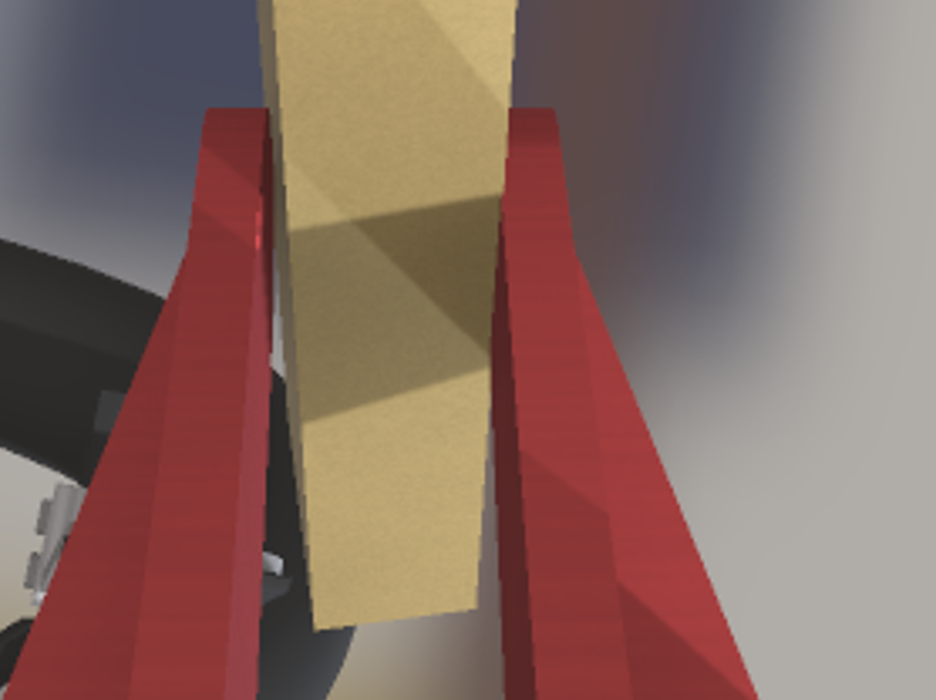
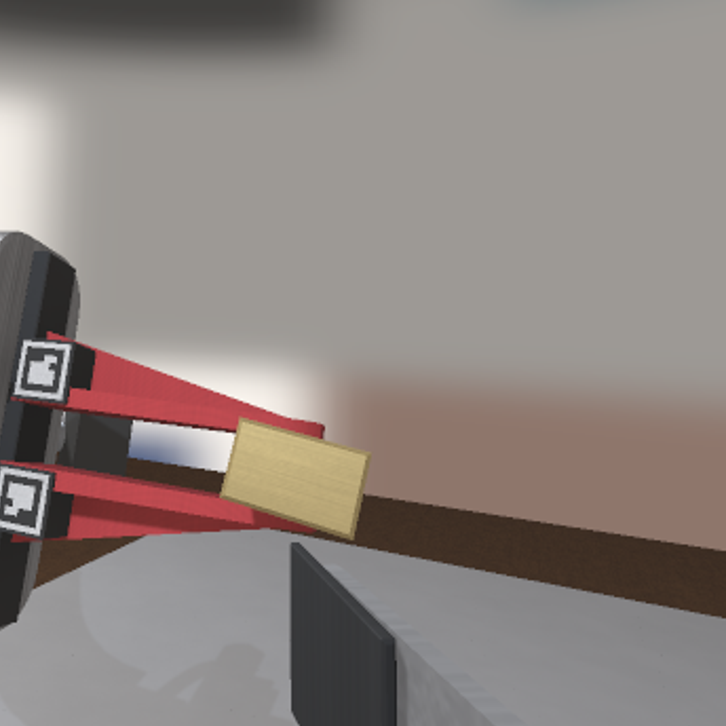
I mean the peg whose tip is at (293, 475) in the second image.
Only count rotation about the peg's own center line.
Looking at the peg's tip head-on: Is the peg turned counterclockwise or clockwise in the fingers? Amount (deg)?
7.9° clockwise

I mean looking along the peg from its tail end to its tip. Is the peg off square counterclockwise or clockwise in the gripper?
Counterclockwise

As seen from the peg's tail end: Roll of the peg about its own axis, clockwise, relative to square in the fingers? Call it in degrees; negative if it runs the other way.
-7.9

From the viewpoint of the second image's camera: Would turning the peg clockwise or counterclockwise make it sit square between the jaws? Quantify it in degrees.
7.9° counterclockwise
